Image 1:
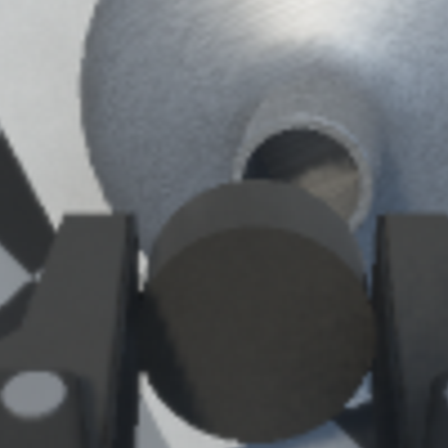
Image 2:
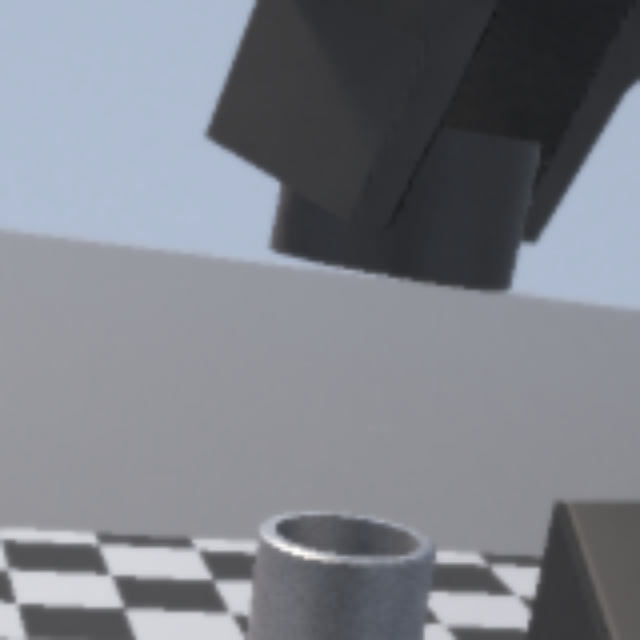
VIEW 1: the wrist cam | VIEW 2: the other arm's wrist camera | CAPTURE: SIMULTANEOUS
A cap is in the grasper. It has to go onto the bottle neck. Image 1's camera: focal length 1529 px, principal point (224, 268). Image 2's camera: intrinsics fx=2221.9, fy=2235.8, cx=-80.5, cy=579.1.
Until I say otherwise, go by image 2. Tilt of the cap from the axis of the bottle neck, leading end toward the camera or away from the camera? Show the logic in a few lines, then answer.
If it were straight, the cap would be seen about 81° from end-on
It's seen about 87° from end-on
Its rear end leans 87 - 81 = 6° away from the camera, so its leading end points toward the camera
Answer: toward
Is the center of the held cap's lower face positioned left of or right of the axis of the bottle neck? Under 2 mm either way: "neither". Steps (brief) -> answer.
Leading end at (387, 270), bottle neck at (347, 535)
Gap along the axis ≈ 24.5 mm
Pushed straight on, it lands at (352, 543)
Its miss has a component of 5.6 px right
Scale that way ≈ 11.33 px/mm
Offset = 5.6 / 11.33 = 0.5 mm
Answer: neither
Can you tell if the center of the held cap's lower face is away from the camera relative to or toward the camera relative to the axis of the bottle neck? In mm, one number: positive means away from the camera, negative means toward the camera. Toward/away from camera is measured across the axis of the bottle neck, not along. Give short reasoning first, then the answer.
Image 2: leading end at (387, 270), bottle neck at (347, 535)
Image 1: leading end at (255, 282), bottle neck at (301, 185)
Let g be the gap along the axis, d the offset away from image 2's camera, and s the offset to the right in image 2
s ≈ 0.5 mm
In image 2 it looks 22.9 mm out along the axis: 0.96 g + 0.27 d = 22.9
In image 1 it looks 9.9 mm out along the axis: 0.33 g - 0.66 d + 0.67 s = 9.9
Solving: g = 24.5 mm, d = -2.2 mm
Answer: -2.2
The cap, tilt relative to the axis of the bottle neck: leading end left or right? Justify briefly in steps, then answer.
Leading end at (387, 270)
10 mm back along its center line: (412, 152)
If it were straight, that would be at (403, 152)
The difference has a component of 8.7 px right
At about 12.02 px/mm, that's 8.7 / 12.02 = 0.7 mm
Its rear end leans asin(0.7 / 10) = 4° that way, so its leading end points left
Answer: left
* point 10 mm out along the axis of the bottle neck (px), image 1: (291, 216)
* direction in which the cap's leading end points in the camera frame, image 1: [0.02, -0.38, 0.92]
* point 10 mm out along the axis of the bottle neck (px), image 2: (361, 427)
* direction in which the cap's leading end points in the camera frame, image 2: [-0.16, 0.96, 0.22]
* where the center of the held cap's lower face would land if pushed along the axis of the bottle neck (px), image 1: (284, 198)
